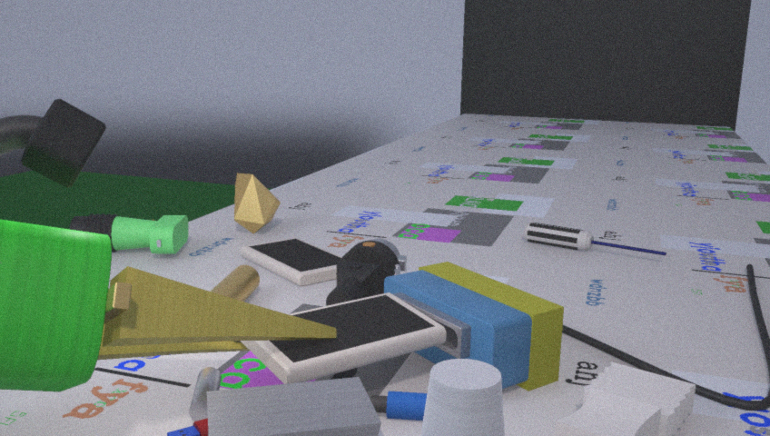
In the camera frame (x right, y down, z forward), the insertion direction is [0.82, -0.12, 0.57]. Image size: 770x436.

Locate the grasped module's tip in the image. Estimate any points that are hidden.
(416, 316)

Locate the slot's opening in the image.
(423, 325)

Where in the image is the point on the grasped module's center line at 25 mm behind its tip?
(377, 325)

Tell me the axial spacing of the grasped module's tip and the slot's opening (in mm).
0

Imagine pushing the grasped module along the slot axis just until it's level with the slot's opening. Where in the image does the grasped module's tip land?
(416, 316)

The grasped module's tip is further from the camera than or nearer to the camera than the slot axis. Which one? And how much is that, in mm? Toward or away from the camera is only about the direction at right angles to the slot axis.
4 mm further

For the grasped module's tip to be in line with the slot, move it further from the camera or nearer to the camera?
Nearer

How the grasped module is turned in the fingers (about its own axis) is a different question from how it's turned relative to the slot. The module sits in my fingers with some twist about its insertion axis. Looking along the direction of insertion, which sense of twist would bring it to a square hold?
Counterclockwise

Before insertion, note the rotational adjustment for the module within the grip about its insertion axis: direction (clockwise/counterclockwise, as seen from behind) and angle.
Counterclockwise, 31°

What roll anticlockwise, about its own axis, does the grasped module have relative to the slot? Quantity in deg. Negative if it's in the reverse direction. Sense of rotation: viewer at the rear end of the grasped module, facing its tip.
-5

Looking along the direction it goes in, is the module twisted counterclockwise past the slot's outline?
No.

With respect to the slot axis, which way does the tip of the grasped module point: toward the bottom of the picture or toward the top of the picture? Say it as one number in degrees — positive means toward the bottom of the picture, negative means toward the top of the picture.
0

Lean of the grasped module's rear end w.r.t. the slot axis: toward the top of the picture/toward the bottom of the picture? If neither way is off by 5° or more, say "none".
none
